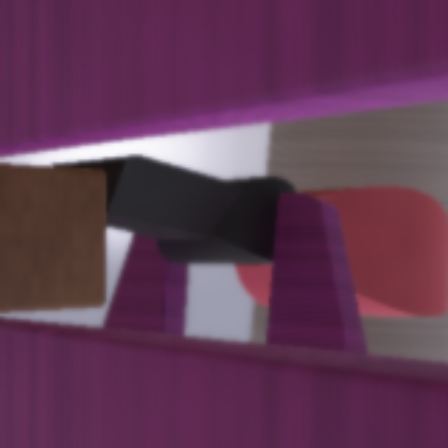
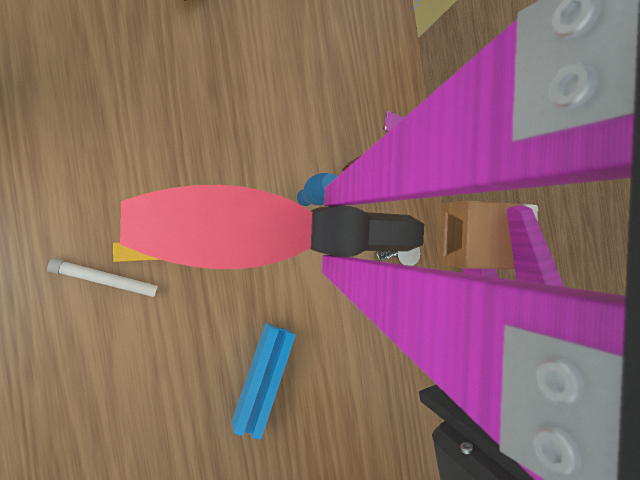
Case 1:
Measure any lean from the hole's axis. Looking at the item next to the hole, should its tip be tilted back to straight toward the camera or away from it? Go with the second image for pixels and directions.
Its tip should be tilted back toward the camera.
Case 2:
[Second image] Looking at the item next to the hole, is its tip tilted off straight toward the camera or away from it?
Its tip is tilted off away from the camera.
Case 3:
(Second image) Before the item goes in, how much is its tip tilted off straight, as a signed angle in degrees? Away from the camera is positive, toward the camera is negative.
+7°
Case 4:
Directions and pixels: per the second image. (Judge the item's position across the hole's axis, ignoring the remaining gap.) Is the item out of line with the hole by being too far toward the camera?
No
